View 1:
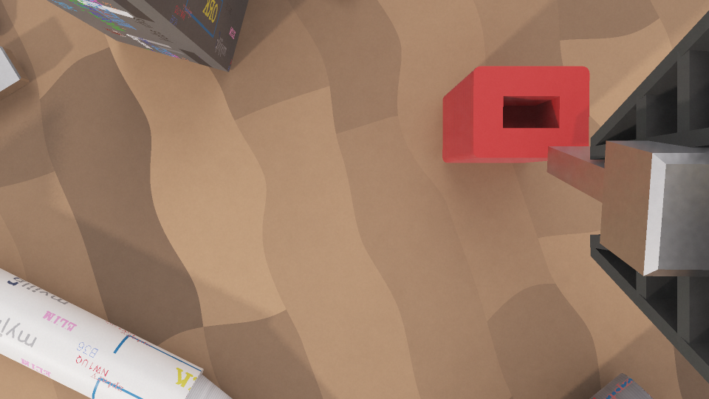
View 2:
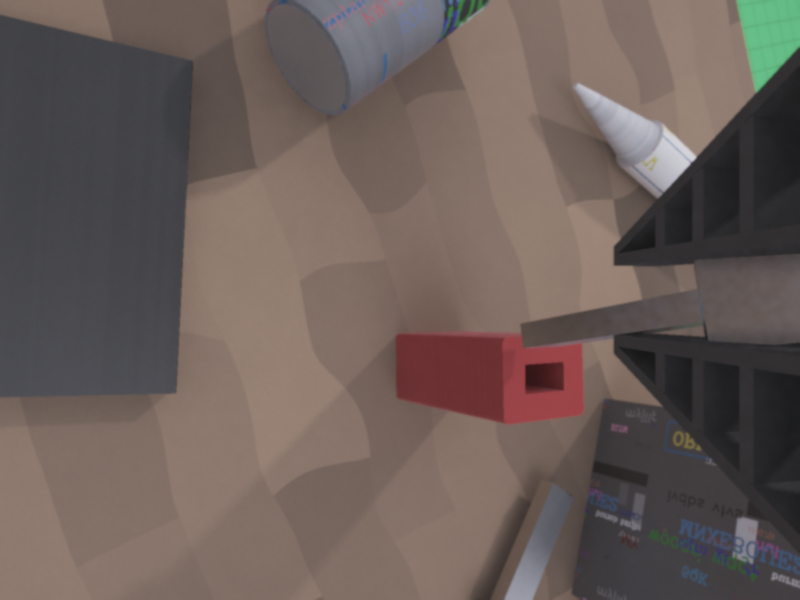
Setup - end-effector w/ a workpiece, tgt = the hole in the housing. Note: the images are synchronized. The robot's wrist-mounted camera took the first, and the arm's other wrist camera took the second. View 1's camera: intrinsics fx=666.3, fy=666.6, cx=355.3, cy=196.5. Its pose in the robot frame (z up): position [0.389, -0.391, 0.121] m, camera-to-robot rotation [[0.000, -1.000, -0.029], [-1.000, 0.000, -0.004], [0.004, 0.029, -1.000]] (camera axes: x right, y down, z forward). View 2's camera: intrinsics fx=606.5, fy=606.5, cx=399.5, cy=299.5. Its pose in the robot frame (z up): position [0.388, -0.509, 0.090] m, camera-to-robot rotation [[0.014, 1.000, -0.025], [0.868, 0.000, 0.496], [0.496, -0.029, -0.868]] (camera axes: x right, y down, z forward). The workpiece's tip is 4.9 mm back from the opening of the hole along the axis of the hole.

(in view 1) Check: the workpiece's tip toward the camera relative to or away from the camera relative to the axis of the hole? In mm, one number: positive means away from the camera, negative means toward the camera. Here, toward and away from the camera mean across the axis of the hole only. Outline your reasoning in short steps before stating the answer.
View 1: tip at (573, 159), hole at (531, 112)
View 2: tip at (537, 335), hole at (544, 377)
Let g be the gap along the axis, d the offset away from view 1's camera, and s the offset downward in view 1
s ≈ 9.8 mm
In view 1 it looks 4.0 mm out along the axis: 0.27 g + 0.95 d - 0.14 s = 4.0
In view 2 it looks -2.0 mm out along the axis: 0.69 g - 0.68 d - 0.26 s = -2.0
Solving: g = 5.0 mm, d = 4.2 mm
So: 4.2
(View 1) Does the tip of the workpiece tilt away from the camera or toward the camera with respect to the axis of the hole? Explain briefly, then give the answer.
Tip at (573, 159)
30 mm back along its center line: (635, 184)
If it were straight, that would be at (648, 152)
The difference has a component of 17.8 px toward the camera
At about 7.62 px/mm, that's 17.8 / 7.62 = 2.3 mm
Its back end leans asin(2.3 / 30) = 4° that way, so its tip points away from the camera
So: Away
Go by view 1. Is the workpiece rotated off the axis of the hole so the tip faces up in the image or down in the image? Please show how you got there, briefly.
Tip at (573, 159)
30 mm back along its center line: (635, 184)
If it were straight, that would be at (648, 152)
The difference has a component of 28.9 px down in the image
At about 7.6 px/mm, that's 28.9 / 7.6 = 3.8 mm
Its back end leans asin(3.8 / 30) = 7° that way, so its tip points up in the image
So: Up
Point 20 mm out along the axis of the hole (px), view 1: (566, 99)
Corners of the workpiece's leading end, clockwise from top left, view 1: (547, 146), (600, 146), (598, 172), (546, 171)
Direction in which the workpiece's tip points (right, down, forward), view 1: [0.05, -0.17, 0.98]
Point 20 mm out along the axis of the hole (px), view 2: (627, 387)
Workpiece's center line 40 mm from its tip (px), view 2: (753, 299)
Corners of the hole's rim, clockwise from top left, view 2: (524, 364), (563, 361), (564, 390), (525, 394)
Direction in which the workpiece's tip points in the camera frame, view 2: [-0.53, 0.17, 0.83]
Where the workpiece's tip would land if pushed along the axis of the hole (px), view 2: (520, 334)
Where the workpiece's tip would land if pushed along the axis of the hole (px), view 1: (564, 159)
